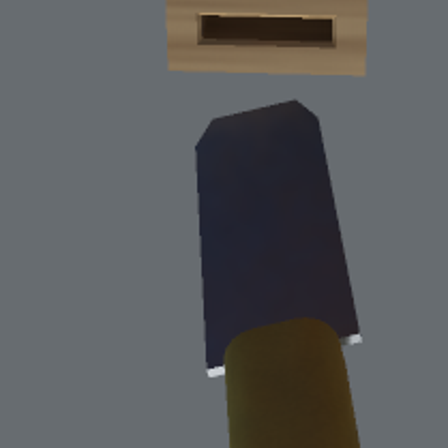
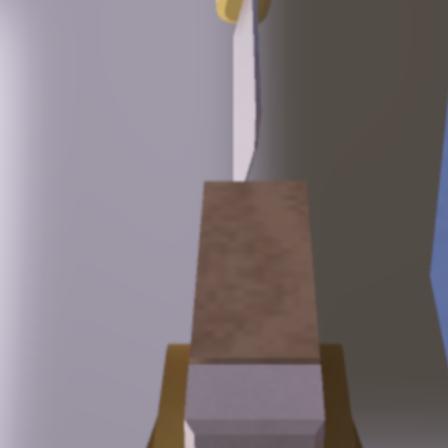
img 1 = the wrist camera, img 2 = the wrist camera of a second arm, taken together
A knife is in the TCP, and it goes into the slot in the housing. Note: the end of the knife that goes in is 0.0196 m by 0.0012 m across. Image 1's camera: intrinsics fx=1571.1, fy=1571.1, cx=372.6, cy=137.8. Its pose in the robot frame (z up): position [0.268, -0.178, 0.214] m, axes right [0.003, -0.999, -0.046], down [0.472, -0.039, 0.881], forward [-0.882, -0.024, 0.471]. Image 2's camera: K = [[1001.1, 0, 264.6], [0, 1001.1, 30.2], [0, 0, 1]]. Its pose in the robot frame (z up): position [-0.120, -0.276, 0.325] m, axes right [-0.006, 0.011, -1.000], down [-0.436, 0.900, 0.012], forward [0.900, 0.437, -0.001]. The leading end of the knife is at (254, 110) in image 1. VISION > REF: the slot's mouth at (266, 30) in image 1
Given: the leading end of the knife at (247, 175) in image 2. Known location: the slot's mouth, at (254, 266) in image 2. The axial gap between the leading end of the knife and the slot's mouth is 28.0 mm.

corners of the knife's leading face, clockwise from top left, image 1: (212, 119), (295, 99), (296, 102), (213, 122)
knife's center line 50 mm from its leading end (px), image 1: (276, 290)
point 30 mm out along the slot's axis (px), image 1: (255, 108)
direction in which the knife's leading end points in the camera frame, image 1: [-0.12, -0.49, 0.86]
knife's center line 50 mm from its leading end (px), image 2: (245, 36)
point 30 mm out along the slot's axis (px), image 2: (255, 168)
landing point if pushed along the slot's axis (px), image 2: (246, 268)
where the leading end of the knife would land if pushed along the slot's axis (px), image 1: (264, 37)
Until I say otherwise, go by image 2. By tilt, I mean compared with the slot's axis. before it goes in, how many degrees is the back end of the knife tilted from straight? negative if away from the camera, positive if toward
+6.9°
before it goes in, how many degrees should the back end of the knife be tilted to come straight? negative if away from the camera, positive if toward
-6.9°
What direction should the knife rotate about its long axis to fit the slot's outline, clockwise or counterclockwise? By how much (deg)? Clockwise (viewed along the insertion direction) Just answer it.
clockwise, 13.0°
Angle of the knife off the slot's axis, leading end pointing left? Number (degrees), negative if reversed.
-1.2
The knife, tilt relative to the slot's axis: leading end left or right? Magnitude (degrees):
right, 1.2°
